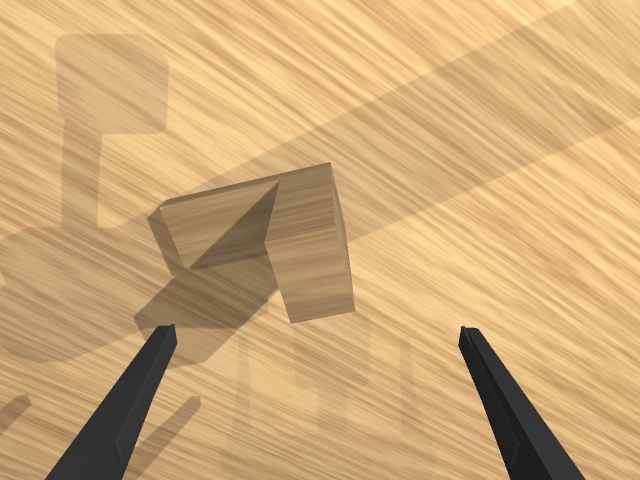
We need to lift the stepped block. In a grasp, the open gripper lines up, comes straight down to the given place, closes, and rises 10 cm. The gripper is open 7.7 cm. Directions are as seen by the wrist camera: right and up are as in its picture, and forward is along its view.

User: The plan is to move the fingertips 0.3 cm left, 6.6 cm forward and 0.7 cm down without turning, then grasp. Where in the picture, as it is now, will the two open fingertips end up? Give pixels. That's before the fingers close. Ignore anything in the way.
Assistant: (220, 316) and (404, 317)

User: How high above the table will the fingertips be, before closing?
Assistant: 4.8 cm

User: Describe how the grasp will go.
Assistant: The fingers miss it, and close on air.

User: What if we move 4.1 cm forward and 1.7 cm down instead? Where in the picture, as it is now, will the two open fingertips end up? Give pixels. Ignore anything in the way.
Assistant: (212, 356) and (424, 358)

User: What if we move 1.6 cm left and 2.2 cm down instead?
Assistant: (118, 415) and (402, 417)

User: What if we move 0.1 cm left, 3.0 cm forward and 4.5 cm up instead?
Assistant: (202, 181) and (430, 182)

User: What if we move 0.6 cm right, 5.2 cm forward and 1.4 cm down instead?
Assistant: (235, 342) and (434, 344)
